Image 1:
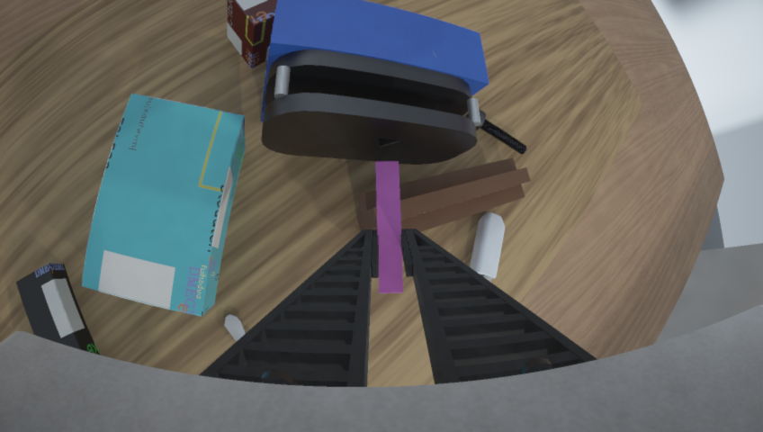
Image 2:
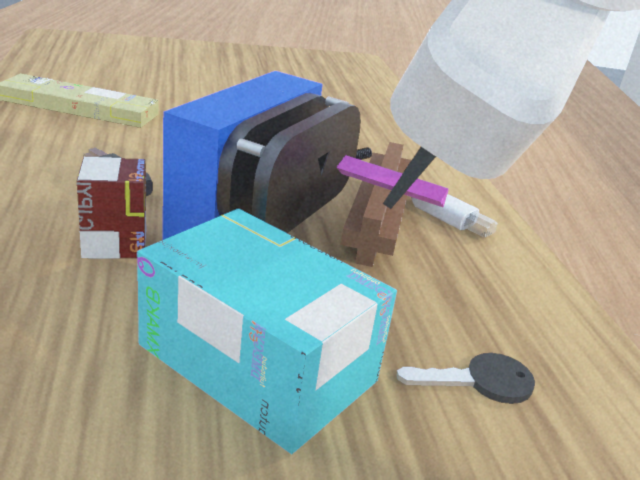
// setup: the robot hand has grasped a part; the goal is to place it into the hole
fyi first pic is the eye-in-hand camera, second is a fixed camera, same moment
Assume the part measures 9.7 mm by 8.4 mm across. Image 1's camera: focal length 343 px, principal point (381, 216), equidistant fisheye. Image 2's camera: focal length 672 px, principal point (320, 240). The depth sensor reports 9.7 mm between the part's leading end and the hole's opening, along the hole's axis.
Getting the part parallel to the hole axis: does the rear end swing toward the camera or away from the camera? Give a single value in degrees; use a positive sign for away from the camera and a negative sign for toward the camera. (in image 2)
-0.1
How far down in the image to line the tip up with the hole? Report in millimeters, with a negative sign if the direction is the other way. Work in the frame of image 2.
1
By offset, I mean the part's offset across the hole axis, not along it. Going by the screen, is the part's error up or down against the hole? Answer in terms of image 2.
The error is up on the screen.
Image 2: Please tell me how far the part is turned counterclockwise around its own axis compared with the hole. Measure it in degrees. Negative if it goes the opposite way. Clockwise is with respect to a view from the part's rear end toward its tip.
21.4
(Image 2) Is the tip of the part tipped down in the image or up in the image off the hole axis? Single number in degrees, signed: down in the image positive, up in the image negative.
-0.1
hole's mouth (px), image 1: (385, 142)
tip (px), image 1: (387, 162)
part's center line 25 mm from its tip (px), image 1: (388, 220)
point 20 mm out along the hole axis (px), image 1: (386, 186)
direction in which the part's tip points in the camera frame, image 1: [-0.03, -0.99, 0.14]
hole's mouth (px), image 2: (323, 161)
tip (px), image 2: (340, 165)
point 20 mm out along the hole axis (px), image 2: (359, 173)
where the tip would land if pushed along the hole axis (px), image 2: (323, 159)
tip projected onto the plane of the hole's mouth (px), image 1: (386, 141)
